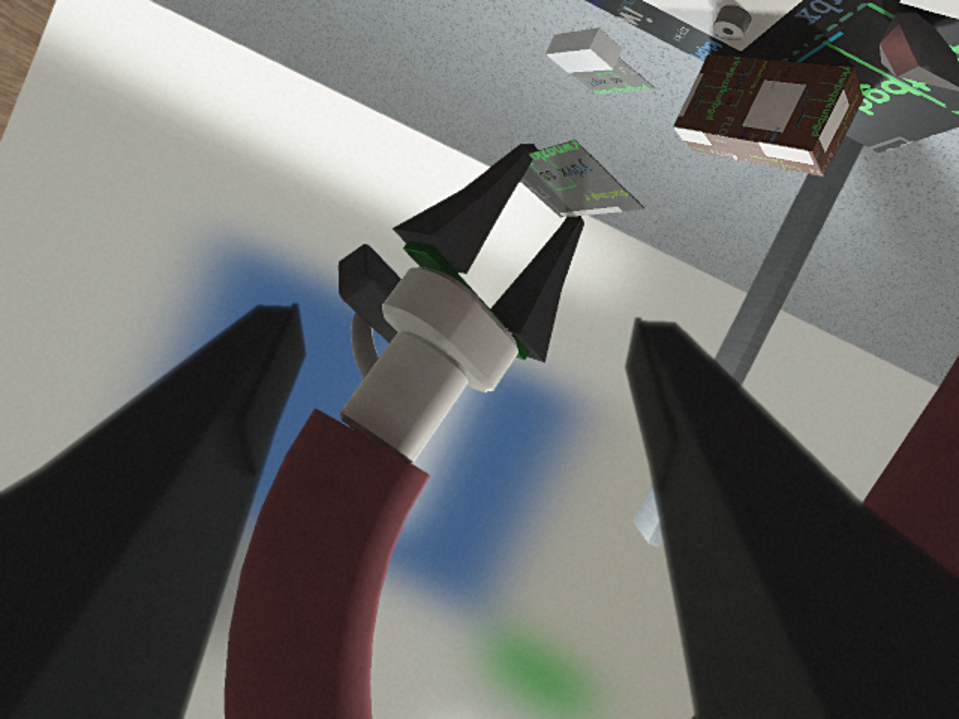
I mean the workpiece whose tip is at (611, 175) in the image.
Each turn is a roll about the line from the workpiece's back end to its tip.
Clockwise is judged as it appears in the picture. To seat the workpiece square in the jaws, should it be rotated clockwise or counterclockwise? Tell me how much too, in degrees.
clockwise, 6°
